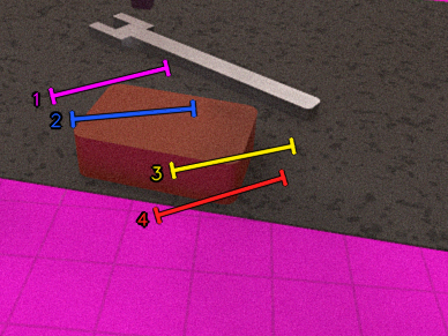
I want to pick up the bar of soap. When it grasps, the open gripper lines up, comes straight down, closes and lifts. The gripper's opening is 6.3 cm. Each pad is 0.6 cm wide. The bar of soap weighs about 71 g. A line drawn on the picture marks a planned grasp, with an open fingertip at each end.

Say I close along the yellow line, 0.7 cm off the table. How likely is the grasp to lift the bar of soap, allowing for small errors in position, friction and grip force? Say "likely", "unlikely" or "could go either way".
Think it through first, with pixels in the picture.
Open fingertips: (172, 170) and (292, 146)
Way in: a finger hits the bar of soap at (160, 141).
Answer: unlikely
